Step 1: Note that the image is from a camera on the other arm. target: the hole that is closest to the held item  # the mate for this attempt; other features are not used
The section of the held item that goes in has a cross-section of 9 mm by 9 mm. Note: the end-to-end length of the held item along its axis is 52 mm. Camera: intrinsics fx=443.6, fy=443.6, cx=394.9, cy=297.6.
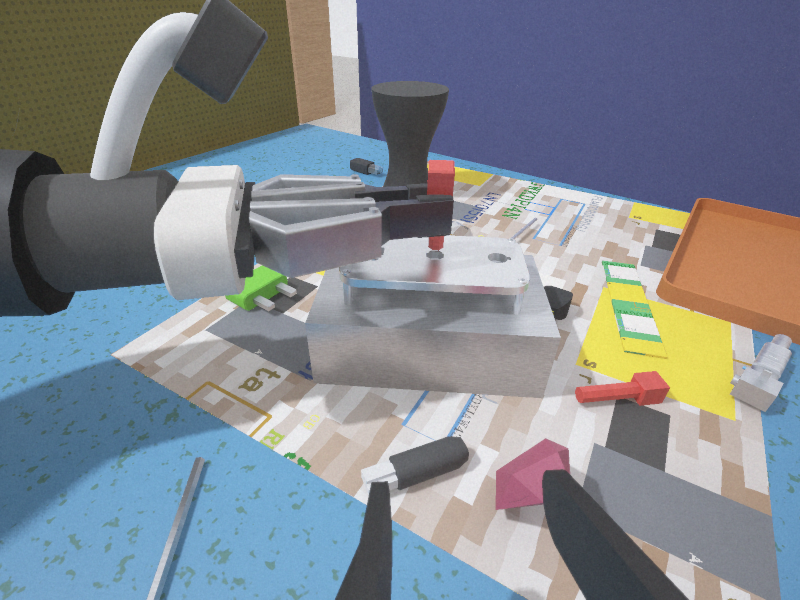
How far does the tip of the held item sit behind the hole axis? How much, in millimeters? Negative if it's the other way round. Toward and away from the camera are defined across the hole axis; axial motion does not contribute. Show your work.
Tip at (435, 245), hole at (435, 254)
Gap along the axis ≈ 5.5 mm
Pushed straight in, it lands at (435, 253)
Its miss has a component of 1.4 px away from the viewer
Scale that way ≈ 0.83 px/mm
Offset = 1.4 / 0.83 = 1.7 mm
Answer: 1.7
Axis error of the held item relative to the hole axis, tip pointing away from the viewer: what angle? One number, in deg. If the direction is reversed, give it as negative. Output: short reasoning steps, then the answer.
Tip at (435, 245)
50 mm back along its center line: (441, 168)
If it were straight, that would be at (441, 163)
The difference has a component of 4.2 px toward the viewer
At about 0.64 px/mm, that's 4.2 / 0.64 = 6.6 mm
Its top leans asin(6.6 / 50) = 8° that way, so its tip points away from the viewer
Answer: 8
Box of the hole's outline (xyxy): [426, 250, 443, 259]
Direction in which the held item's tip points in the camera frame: [0.00, 0.73, 0.69]
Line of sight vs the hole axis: 60°
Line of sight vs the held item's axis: 54°
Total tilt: 7°
